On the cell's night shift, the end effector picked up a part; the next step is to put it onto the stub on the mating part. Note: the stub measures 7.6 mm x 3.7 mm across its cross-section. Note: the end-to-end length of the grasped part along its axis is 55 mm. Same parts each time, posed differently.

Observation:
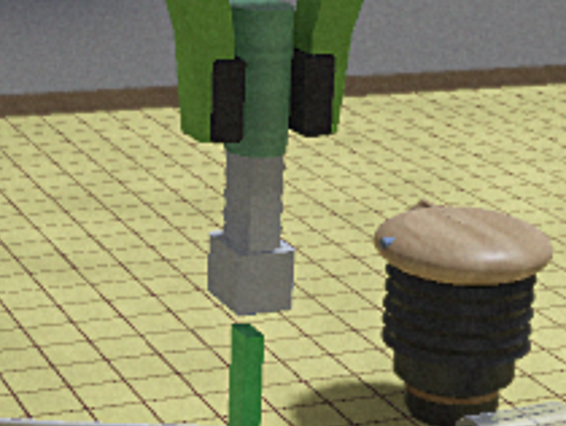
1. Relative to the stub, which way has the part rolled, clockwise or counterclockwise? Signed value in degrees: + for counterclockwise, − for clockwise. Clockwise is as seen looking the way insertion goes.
0

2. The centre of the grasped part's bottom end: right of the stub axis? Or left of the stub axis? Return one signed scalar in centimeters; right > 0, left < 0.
0.00

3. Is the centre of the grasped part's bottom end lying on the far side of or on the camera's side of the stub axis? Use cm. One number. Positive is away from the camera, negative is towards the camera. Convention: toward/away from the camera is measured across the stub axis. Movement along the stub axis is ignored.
0.00

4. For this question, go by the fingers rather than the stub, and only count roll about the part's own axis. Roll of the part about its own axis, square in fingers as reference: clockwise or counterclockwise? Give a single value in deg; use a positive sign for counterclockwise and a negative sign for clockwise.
0

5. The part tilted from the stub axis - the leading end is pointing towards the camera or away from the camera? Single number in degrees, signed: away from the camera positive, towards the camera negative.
0

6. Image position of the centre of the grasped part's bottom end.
(249, 300)

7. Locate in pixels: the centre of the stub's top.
(247, 330)

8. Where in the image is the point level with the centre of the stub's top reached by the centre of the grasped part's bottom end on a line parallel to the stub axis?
(247, 330)

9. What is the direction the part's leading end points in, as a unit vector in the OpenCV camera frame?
[-0.04, 0.96, 0.28]

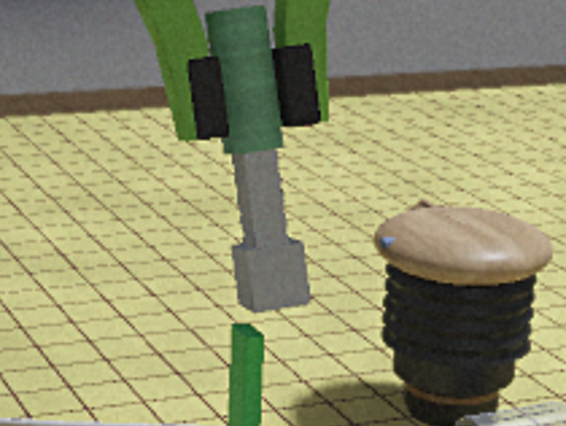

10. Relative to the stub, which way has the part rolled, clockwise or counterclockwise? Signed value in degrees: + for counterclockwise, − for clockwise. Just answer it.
-12

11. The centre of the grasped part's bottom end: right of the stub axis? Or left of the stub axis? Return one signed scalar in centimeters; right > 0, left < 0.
+0.48

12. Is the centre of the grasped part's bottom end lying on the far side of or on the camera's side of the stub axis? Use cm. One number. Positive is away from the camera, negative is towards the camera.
+0.23

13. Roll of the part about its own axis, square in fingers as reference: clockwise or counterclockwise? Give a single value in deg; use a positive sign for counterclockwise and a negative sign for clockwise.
-2

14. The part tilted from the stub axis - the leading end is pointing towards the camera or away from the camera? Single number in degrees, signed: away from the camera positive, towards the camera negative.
-12

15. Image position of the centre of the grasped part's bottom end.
(274, 304)

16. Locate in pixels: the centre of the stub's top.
(247, 330)

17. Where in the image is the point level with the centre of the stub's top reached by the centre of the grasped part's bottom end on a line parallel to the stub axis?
(273, 326)

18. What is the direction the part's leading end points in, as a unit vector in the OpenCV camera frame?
[0.13, 0.99, 0.08]

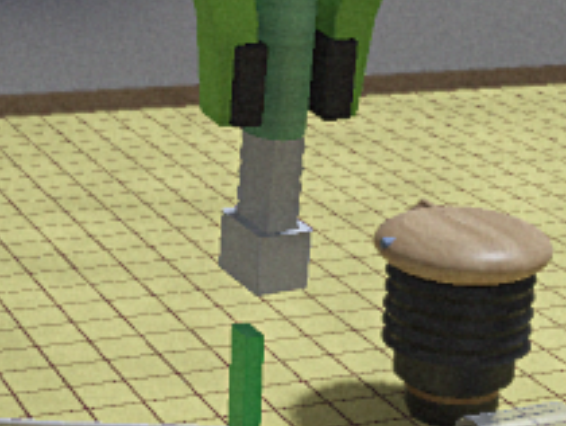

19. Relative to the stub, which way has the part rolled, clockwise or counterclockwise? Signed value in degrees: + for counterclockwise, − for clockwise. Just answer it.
+5

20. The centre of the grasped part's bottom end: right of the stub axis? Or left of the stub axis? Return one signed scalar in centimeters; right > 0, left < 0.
+0.23

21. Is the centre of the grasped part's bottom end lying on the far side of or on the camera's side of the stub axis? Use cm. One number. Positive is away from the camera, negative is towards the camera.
+0.23

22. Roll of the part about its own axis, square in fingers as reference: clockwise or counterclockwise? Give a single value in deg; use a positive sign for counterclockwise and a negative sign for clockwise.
+5

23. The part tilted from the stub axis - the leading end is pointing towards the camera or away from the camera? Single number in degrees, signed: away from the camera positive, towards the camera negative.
+4

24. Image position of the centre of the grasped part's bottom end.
(262, 277)

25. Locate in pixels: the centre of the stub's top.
(247, 330)

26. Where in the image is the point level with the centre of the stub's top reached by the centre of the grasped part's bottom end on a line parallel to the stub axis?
(260, 326)

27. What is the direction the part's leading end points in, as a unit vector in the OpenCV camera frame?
[-0.07, 0.93, 0.35]

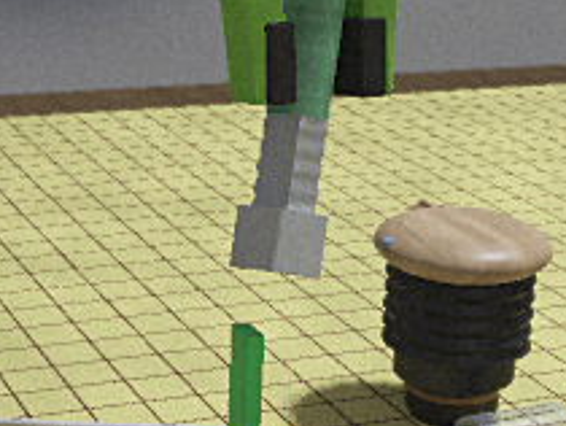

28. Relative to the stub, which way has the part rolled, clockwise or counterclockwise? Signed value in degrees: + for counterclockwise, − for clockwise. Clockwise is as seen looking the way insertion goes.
+7

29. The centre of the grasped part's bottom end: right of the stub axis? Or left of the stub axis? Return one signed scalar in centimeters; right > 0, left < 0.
+0.44

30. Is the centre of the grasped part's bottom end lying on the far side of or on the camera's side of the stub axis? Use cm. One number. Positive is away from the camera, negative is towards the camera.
+0.19

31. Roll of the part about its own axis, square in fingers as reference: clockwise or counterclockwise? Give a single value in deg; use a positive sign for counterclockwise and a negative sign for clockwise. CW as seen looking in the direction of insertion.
+2

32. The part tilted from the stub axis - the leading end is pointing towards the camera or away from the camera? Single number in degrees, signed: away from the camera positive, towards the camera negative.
-19

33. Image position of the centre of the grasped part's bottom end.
(273, 272)

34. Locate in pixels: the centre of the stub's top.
(247, 330)

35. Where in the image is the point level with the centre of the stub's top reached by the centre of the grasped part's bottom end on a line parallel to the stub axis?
(271, 327)

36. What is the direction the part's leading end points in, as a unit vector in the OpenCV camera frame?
[-0.15, 0.99, -0.04]

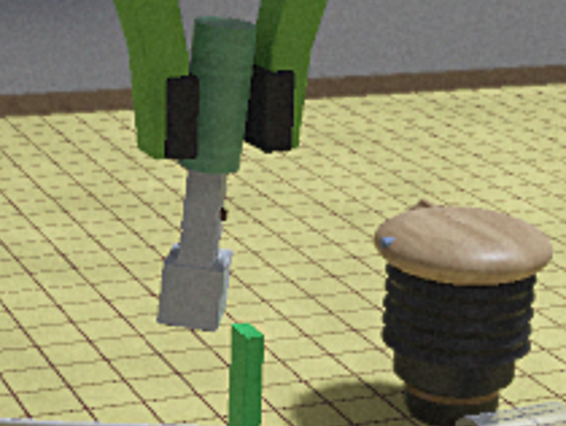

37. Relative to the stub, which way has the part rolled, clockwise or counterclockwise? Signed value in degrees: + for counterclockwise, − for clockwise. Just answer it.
-30

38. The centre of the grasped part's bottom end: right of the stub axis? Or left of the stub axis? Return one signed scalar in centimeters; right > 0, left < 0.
-1.06

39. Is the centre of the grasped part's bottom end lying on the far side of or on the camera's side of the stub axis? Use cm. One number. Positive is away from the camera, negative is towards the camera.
+0.07

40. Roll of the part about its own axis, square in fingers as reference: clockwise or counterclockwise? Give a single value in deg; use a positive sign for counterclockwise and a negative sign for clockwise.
-30

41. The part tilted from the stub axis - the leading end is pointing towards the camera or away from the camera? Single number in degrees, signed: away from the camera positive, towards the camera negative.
-2

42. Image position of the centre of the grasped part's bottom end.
(191, 316)

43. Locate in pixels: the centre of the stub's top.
(247, 330)

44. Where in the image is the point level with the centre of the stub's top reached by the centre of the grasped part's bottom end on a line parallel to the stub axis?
(191, 326)

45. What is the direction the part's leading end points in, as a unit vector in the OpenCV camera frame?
[-0.12, 0.96, 0.24]

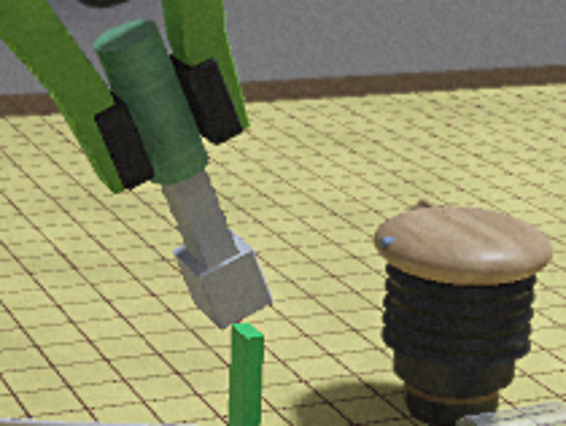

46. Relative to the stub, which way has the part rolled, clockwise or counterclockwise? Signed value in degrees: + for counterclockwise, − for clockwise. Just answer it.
-2

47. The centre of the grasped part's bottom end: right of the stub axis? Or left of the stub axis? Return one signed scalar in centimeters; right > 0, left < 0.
-0.28

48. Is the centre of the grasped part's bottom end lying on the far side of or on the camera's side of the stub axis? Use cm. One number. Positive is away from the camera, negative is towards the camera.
-0.27

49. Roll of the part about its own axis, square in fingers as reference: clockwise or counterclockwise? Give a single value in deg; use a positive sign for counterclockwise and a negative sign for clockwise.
0

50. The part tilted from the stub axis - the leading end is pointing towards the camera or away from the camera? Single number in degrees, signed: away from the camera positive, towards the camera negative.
+10

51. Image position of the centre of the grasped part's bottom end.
(233, 303)

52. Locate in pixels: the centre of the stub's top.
(247, 330)

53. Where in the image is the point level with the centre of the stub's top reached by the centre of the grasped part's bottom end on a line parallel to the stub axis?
(232, 334)

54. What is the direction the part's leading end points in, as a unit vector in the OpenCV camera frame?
[0.33, 0.85, 0.42]

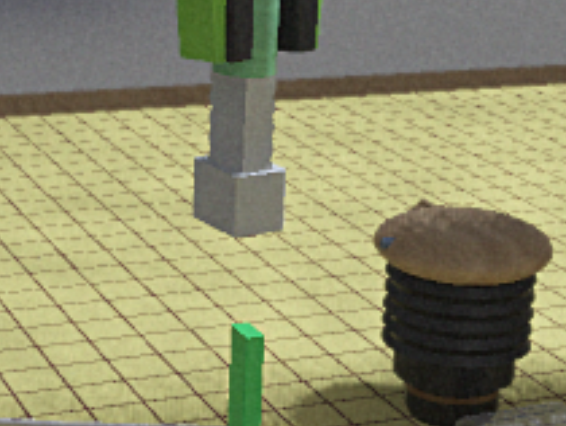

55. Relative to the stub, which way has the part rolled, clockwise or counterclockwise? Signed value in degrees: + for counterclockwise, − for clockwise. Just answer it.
+9

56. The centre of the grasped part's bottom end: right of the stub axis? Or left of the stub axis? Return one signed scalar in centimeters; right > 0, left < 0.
-0.27

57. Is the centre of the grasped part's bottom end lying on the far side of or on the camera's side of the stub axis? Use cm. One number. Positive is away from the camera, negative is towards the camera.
+0.47

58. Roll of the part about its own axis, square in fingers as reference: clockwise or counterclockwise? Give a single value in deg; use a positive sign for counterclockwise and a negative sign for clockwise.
-15

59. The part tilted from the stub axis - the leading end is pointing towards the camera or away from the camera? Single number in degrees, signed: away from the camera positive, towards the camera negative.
0

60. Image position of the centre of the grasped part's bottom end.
(237, 224)

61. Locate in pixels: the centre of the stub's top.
(247, 330)

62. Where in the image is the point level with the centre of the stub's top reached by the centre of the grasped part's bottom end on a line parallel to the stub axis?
(233, 320)

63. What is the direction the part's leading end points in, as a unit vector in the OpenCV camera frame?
[-0.04, 0.96, 0.28]

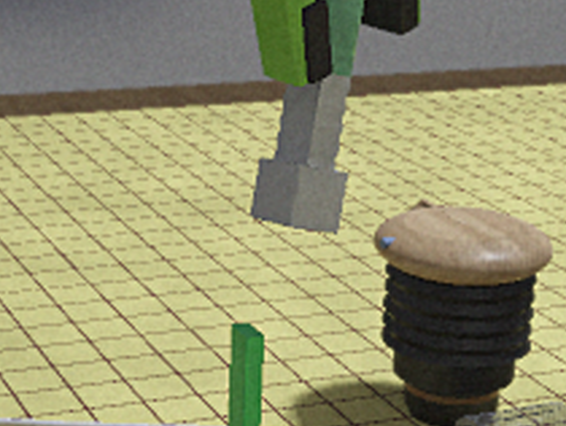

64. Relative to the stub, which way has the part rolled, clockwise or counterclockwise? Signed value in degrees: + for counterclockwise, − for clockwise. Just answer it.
+6

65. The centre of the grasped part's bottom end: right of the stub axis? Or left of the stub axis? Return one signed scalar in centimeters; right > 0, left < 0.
+0.76

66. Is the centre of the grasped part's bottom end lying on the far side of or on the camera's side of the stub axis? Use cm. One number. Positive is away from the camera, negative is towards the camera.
+0.90

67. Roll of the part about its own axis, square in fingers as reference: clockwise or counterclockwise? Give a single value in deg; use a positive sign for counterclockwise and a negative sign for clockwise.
-14

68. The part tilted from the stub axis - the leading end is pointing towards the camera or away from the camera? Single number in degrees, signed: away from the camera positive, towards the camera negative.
-14

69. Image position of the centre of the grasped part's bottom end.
(293, 225)

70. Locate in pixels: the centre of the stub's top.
(247, 330)

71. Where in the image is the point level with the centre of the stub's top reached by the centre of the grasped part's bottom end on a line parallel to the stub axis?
(288, 315)

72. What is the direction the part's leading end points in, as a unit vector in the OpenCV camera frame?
[-0.17, 0.98, 0.05]
